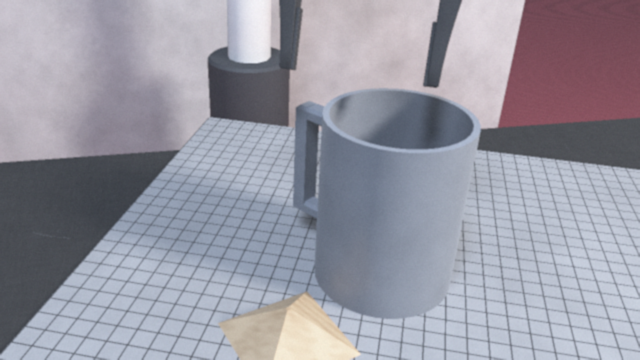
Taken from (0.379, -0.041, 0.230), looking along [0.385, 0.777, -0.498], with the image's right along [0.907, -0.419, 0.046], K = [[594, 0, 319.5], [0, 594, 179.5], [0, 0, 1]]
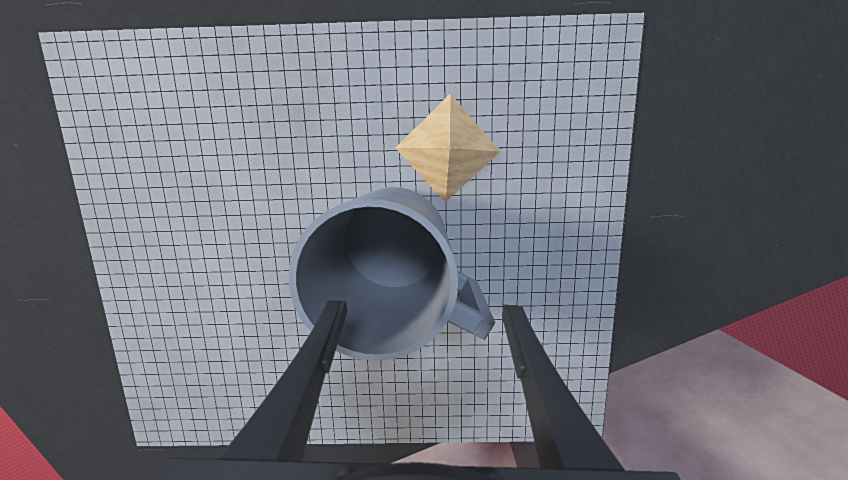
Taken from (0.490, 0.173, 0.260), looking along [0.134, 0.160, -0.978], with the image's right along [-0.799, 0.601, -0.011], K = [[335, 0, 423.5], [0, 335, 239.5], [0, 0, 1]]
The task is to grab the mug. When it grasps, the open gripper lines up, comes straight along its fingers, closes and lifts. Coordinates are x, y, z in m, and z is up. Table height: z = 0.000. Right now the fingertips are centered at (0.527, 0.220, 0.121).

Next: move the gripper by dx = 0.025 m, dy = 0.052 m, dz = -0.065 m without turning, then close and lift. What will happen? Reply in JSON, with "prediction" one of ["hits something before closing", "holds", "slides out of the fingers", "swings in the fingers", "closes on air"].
{"prediction": "closes on air"}

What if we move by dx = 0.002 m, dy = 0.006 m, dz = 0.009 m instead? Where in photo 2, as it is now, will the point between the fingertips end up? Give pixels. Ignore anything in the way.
(429, 328)

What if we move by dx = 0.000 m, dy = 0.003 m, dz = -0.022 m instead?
(428, 295)

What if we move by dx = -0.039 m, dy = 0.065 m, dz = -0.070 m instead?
(532, 305)
